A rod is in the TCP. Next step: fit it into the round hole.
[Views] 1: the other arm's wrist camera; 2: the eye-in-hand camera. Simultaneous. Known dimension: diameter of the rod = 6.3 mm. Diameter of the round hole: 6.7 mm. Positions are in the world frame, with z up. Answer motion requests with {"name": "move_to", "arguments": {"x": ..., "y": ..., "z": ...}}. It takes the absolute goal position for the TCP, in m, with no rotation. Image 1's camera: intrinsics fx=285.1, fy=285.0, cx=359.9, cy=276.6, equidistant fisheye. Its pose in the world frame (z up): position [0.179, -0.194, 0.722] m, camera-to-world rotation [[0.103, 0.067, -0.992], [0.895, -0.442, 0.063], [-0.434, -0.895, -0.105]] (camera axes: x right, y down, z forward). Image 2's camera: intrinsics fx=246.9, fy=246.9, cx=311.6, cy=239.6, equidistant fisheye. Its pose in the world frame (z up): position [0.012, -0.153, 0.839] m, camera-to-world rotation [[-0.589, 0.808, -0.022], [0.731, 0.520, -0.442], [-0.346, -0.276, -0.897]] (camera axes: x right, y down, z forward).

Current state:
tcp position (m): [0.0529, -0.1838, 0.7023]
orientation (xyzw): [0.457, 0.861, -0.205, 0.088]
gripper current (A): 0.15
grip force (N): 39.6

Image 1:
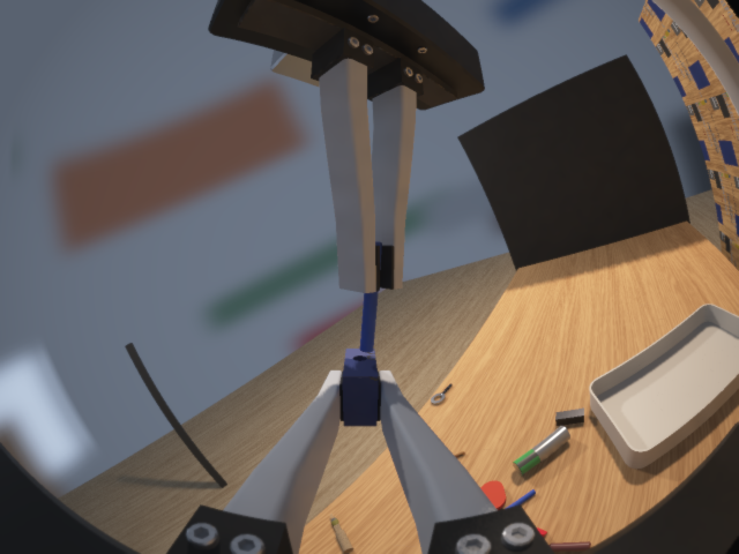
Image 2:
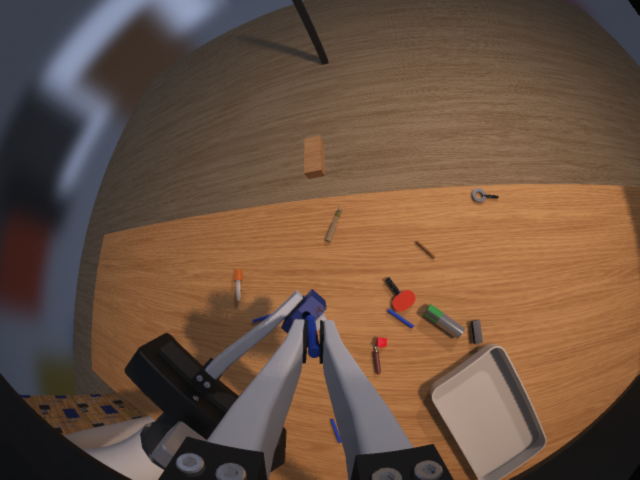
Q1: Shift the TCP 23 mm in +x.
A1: {"name": "move_to", "arguments": {"x": 0.0759, "y": -0.1838, "z": 0.7023}}
